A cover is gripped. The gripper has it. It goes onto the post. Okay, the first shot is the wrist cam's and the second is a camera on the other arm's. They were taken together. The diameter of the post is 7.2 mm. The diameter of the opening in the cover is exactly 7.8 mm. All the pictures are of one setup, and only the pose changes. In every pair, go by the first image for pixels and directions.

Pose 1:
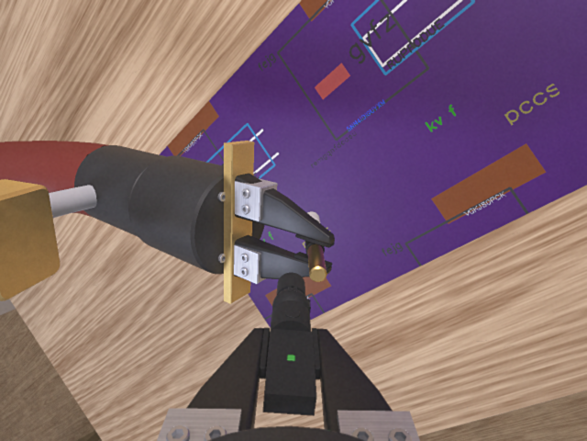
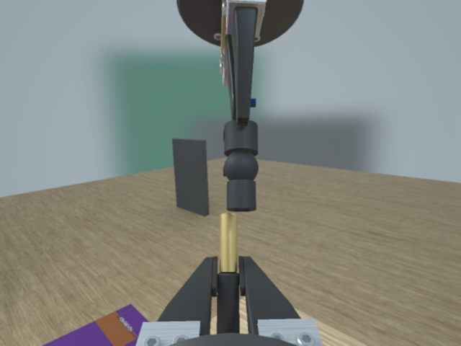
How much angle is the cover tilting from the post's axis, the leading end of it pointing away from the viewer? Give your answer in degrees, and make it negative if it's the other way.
0
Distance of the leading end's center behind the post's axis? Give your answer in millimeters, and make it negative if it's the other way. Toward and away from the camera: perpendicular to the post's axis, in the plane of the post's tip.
+3.6
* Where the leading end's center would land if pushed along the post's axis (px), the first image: x=291, y=284

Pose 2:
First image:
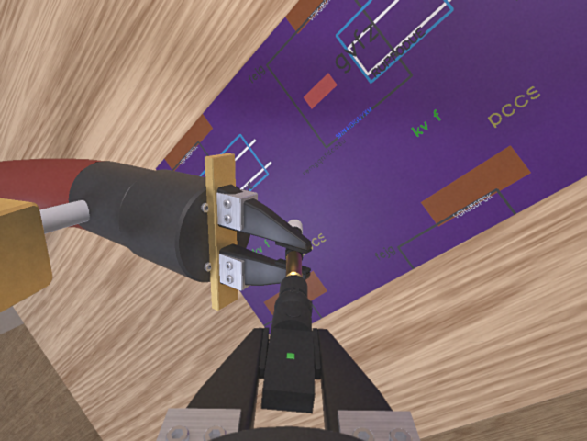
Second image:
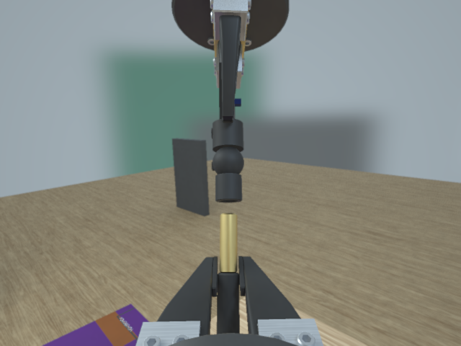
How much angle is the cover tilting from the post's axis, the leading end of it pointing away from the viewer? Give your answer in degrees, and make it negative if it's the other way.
+1
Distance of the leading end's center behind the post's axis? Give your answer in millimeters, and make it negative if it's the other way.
+0.1
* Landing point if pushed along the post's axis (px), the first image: x=293, y=280
